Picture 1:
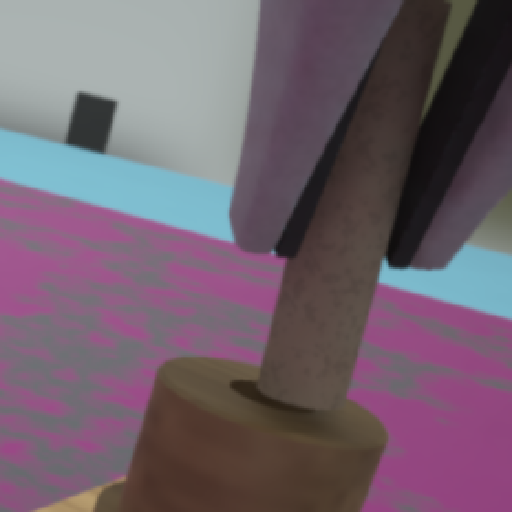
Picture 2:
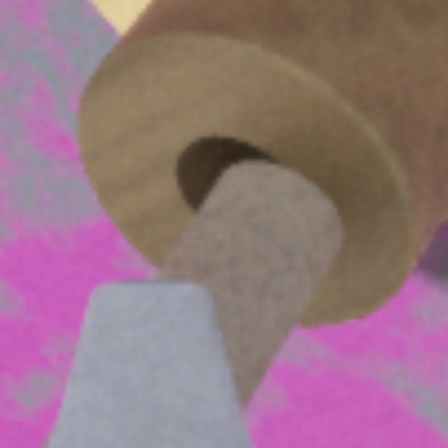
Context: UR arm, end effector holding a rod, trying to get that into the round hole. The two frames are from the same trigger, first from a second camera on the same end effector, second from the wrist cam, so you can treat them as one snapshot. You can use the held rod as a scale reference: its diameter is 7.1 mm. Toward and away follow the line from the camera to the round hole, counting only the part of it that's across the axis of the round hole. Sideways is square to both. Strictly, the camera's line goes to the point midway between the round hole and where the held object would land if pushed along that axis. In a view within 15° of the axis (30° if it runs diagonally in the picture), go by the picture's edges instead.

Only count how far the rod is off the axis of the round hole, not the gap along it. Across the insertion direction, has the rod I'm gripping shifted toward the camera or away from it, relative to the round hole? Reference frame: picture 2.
It has shifted toward the camera.
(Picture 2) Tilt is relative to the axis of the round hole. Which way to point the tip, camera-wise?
Away from the camera.
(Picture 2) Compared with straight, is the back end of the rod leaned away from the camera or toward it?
Away from the camera
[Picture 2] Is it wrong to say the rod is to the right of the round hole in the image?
No
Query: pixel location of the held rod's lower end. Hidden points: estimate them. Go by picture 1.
(300, 394)
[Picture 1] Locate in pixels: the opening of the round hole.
(272, 396)
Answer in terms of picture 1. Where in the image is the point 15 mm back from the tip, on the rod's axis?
(346, 211)
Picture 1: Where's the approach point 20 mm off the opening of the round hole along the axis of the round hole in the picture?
(351, 158)
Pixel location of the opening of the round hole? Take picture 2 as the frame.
(239, 192)
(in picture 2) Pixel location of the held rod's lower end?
(280, 213)
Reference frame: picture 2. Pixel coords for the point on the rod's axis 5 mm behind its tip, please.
(237, 281)
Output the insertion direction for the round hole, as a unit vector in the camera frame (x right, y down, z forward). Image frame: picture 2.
[0.45, -0.62, 0.65]
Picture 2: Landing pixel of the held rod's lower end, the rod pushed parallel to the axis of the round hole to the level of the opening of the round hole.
(290, 196)
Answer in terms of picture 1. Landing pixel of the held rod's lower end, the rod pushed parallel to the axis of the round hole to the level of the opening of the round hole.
(295, 410)
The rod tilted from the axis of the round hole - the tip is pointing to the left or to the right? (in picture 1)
right
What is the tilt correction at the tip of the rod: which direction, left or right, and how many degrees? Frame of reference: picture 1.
Left, 4°
